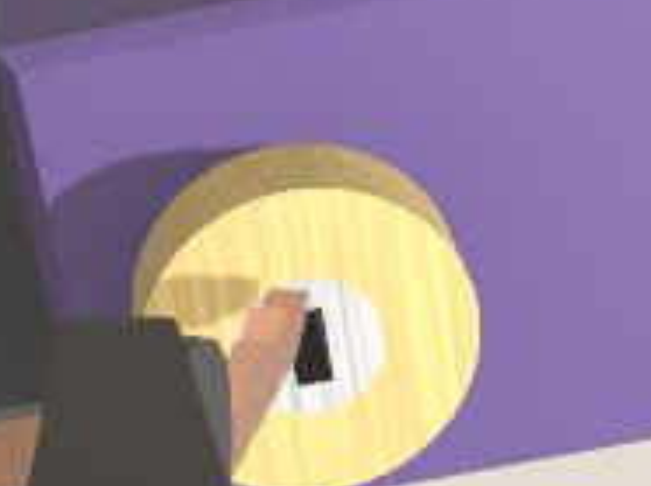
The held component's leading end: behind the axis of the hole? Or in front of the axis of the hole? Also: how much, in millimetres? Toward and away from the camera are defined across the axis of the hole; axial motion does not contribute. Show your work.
Tip at [289, 300], hole at [309, 347]
Gap along the axis ≈ 2.6 mm
Pushed straight in, it lands at [286, 286]
Its miss has a component of 64.7 px toward the viewer
Scale that way ≈ 10.93 px/mm
Offset = 64.7 / 10.93 = 5.9 mm
Answer: In front, 5.9 mm
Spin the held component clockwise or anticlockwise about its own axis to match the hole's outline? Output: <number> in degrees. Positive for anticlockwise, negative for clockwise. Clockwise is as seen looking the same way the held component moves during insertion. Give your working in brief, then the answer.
Across its tip, its midline runs from [272, 298] to [307, 302]
Matched to the hole, that would run from [272, 301] to [306, 299]
So it's rolled about 10° clockwise
Answer: 10
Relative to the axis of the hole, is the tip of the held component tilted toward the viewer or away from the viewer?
Away
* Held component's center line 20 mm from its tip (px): [227, 411]
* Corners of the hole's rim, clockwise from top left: [284, 313], [322, 306], [333, 379], [297, 386]
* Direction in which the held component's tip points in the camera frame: [0.30, -0.45, 0.84]
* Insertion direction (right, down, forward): [-0.03, -0.49, 0.87]
